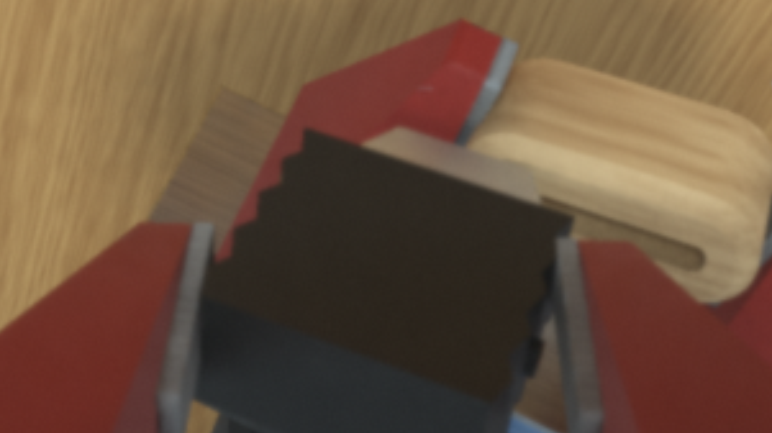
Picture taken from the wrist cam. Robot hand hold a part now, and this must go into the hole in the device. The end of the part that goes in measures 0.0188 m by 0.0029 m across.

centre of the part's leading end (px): (461, 156)
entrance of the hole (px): (606, 230)
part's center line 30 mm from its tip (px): (351, 368)
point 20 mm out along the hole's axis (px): (557, 375)
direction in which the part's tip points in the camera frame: [0.36, -0.42, 0.83]

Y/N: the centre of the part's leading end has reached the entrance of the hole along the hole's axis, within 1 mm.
yes
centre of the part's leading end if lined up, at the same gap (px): (605, 233)

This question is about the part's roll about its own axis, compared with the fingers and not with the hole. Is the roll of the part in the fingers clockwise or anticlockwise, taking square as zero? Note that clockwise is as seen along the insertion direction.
clockwise

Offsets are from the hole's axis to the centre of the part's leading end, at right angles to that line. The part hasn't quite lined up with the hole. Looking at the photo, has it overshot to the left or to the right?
It has overshot to the left.

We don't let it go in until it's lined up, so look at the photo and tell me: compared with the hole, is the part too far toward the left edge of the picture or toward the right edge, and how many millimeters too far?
Toward the left edge, 15.5 mm

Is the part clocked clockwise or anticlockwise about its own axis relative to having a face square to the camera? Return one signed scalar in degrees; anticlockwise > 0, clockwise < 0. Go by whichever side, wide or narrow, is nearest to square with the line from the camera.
13

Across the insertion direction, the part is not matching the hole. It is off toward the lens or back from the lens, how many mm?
Toward the lens, 1.4 mm.
